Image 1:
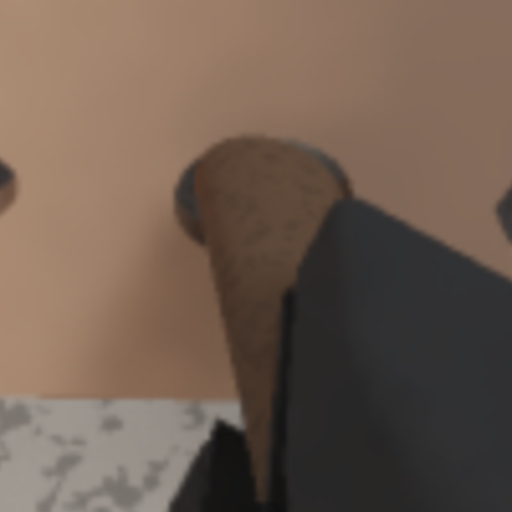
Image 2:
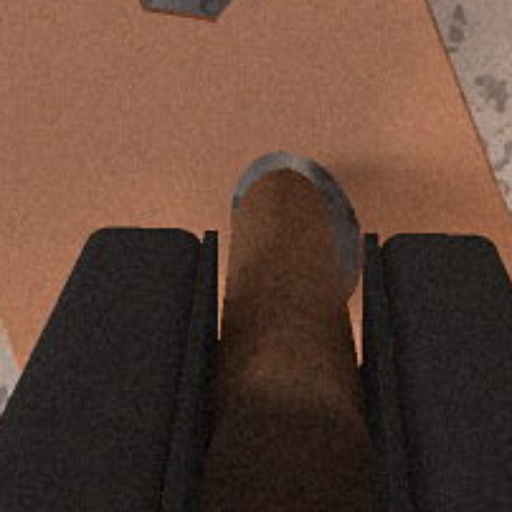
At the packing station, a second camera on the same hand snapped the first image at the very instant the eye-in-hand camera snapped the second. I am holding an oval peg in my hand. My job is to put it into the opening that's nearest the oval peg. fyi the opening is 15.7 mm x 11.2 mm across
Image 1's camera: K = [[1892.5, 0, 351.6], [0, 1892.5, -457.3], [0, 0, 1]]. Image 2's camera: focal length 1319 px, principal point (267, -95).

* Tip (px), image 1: (268, 192)
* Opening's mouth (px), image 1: (263, 199)
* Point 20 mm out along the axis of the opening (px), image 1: (298, 319)
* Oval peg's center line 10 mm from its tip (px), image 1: (285, 249)
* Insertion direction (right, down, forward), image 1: [-0.18, -0.12, 0.98]
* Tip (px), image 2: (282, 245)
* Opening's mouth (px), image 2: (297, 235)
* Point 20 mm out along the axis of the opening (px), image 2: (302, 303)
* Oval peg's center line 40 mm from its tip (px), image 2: (288, 425)
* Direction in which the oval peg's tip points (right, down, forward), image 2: [0.00, -0.01, 1.00]
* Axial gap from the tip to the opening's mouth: 1.7 mm
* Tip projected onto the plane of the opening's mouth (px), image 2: (282, 240)
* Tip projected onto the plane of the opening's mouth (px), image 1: (266, 183)

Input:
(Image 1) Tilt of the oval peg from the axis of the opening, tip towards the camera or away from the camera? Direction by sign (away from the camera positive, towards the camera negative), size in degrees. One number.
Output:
0.0

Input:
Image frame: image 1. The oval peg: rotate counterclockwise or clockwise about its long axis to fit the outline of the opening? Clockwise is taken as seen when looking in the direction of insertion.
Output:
Counterclockwise

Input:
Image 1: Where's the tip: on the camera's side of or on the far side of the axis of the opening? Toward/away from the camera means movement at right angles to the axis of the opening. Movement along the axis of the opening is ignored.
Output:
Camera's side
